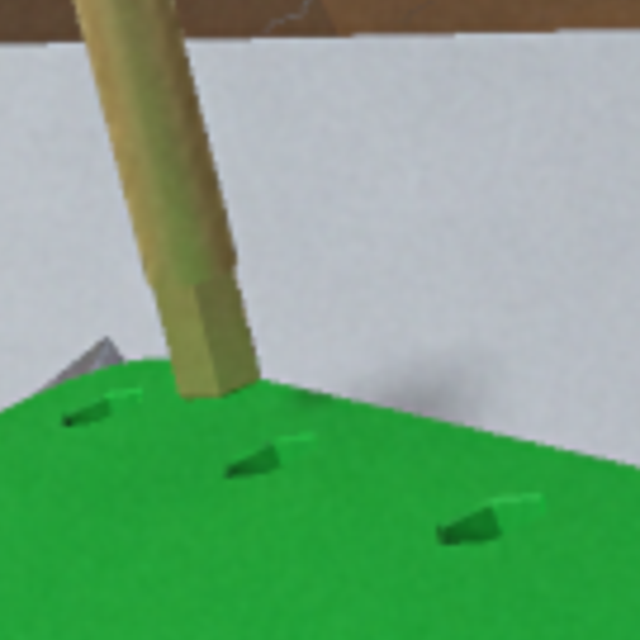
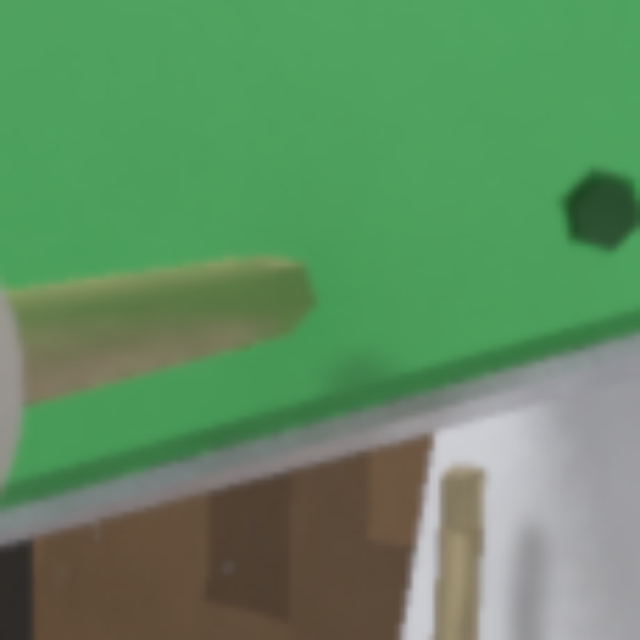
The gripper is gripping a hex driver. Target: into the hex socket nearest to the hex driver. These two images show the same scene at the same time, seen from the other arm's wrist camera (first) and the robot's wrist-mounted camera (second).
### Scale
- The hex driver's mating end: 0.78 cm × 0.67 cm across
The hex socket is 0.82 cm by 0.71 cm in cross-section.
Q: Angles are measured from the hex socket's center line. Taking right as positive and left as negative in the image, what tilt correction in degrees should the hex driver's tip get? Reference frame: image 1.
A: 5.9°
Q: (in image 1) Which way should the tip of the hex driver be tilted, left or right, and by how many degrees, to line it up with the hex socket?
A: Right, 5.9 degrees
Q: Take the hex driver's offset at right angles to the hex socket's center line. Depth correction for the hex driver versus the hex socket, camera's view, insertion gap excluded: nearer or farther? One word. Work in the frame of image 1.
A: nearer
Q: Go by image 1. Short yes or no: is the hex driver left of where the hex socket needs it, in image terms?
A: Yes
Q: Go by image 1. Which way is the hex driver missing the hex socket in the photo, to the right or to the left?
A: It's missing it to the left.
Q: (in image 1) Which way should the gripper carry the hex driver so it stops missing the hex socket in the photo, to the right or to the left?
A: It should carry it to the right.
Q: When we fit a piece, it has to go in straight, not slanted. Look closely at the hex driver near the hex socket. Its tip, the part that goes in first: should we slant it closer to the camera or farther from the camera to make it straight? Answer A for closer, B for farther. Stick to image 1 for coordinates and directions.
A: A
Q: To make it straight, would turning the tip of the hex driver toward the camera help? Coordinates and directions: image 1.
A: Yes
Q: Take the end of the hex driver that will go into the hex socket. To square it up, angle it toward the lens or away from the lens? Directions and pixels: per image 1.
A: Toward the lens
